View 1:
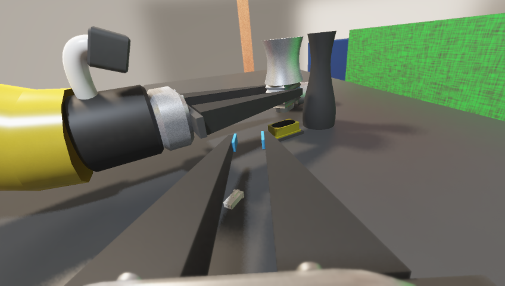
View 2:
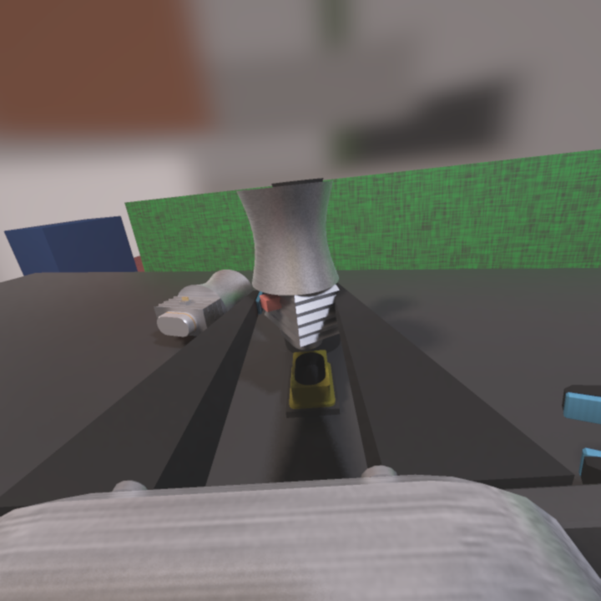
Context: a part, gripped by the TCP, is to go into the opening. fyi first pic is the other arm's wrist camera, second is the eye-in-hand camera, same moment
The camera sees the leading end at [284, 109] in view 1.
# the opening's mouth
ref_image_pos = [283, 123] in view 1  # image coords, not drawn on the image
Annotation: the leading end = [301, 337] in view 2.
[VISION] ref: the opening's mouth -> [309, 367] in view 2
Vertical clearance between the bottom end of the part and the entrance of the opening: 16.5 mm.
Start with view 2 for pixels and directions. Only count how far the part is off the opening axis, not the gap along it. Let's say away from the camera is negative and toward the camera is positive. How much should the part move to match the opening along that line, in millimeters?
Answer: +5.3 mm
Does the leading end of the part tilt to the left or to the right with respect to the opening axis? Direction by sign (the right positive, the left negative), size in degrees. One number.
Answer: 0
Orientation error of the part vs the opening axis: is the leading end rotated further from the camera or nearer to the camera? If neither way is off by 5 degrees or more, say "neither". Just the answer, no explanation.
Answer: neither
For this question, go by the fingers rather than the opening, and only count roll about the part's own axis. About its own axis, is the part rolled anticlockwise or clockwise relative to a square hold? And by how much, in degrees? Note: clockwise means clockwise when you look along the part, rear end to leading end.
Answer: anticlockwise, 28 degrees
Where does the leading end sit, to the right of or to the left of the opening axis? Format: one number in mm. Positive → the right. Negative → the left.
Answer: -3.0
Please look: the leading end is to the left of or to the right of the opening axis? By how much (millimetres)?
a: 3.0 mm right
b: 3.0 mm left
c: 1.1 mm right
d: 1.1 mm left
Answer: b
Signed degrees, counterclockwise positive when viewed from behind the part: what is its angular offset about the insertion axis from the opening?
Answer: +28
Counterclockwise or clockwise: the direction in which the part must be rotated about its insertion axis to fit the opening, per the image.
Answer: clockwise
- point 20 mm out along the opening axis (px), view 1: [282, 107]
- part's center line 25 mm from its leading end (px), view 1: [284, 88]
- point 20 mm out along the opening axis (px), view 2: [306, 335]
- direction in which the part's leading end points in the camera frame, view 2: [0.10, 0.93, 0.36]
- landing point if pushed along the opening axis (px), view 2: [304, 362]
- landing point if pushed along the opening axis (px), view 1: [285, 121]
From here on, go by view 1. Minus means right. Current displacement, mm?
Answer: -2.2 mm
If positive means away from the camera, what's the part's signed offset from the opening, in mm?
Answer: +5.7 mm
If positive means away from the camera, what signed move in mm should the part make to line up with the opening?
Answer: -5.7 mm
